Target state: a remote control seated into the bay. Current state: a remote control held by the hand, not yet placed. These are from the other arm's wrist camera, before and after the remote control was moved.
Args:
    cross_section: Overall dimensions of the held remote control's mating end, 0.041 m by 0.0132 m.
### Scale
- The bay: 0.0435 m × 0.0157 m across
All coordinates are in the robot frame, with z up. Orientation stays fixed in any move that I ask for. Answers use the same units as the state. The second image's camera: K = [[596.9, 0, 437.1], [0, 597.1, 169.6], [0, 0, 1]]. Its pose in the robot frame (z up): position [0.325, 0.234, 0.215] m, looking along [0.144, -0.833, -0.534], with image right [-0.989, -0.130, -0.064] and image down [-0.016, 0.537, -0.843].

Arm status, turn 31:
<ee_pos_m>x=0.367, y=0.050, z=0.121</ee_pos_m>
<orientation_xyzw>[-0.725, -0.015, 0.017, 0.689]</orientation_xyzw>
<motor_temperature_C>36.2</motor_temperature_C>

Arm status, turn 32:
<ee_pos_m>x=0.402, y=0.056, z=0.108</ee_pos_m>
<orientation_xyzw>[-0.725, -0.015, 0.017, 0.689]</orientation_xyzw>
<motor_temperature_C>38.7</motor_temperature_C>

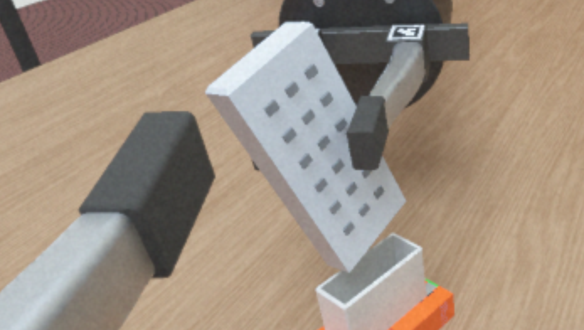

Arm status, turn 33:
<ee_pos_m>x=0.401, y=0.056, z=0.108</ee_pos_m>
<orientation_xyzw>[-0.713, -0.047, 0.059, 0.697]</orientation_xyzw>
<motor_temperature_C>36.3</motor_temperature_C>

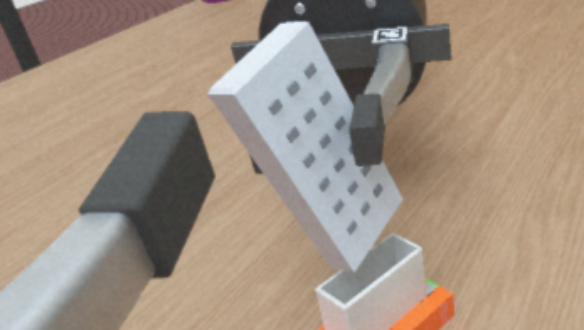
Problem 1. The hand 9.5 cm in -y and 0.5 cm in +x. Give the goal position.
x=0.406, y=-0.039, z=0.108

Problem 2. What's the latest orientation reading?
[-0.713, -0.047, 0.059, 0.697]

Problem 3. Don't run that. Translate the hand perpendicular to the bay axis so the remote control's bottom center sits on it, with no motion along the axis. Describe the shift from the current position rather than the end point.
x=0.000, y=0.005, z=0.000
